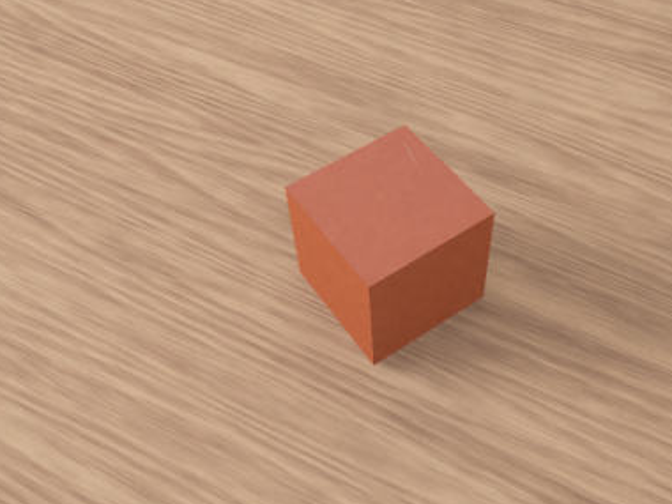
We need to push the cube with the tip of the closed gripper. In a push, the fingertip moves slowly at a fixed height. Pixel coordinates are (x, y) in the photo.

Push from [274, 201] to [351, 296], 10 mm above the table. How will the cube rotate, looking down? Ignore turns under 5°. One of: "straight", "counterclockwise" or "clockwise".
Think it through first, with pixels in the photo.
In the photo, it goes mostly down.
The center of mass is at [389, 244]. Projected to the push's height, it's at [390, 268].
The push's line passes left of the center of mass.
Pushing down, left of the center of mass, turns it counterclockwise.
Answer: counterclockwise
